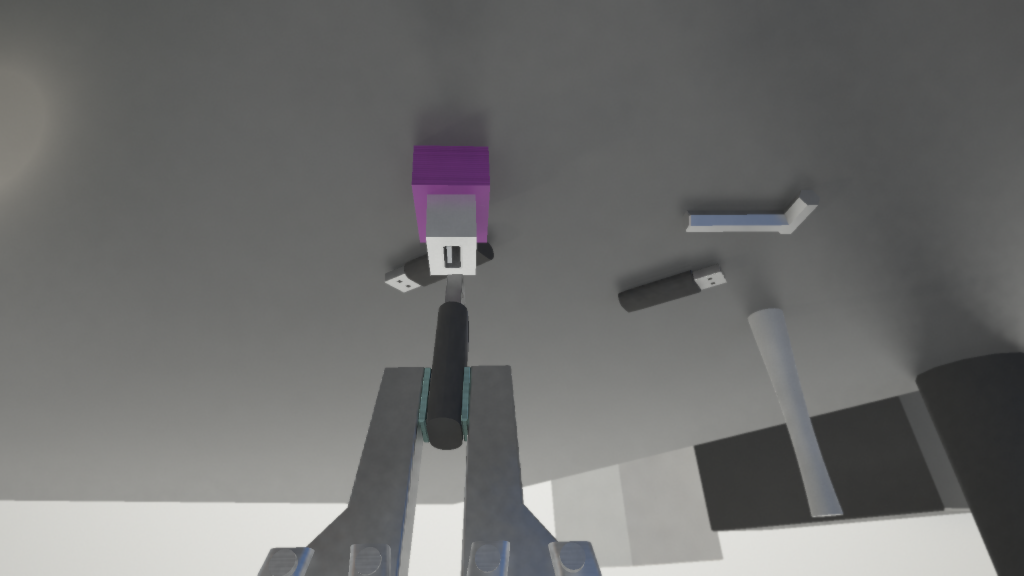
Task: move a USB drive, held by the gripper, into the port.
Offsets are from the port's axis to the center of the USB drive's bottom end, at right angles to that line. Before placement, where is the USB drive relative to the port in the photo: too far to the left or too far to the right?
It's too far to the right.
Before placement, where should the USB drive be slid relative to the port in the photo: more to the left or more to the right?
It should be slid more to the left.
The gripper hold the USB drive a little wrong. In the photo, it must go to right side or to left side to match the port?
Left side
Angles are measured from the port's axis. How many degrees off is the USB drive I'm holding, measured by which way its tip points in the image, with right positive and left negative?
3°
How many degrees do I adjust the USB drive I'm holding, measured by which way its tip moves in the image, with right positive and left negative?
-3°
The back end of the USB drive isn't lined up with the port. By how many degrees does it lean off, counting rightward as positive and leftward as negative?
-3°
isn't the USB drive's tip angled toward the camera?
no
